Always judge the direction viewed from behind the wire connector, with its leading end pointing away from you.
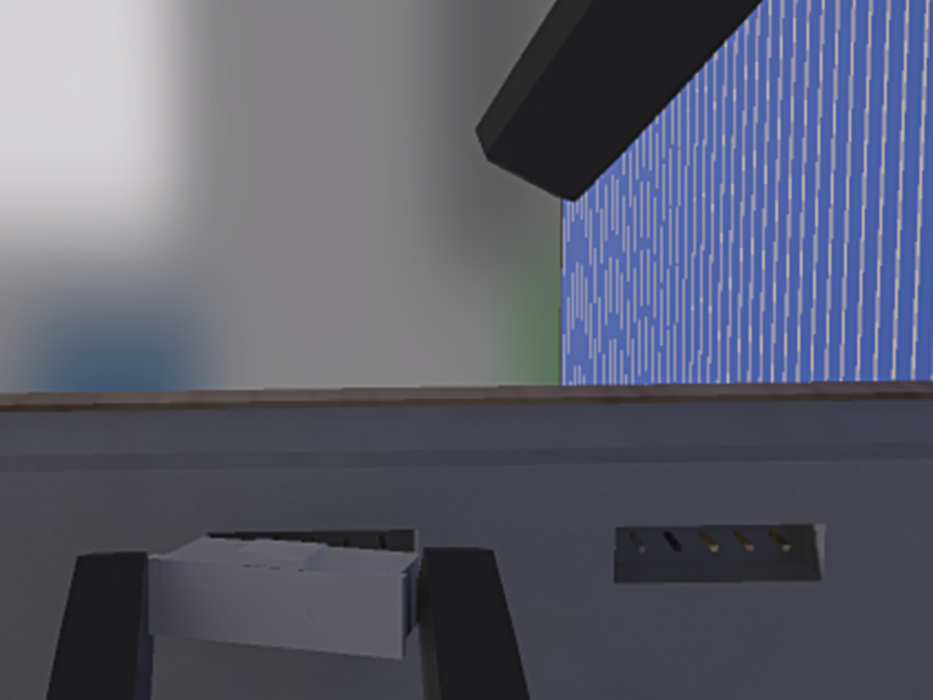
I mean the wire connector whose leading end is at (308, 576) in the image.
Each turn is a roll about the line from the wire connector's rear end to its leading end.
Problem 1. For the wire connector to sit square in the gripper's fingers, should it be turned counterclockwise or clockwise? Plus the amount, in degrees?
2° counterclockwise
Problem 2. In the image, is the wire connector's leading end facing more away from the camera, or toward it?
Away
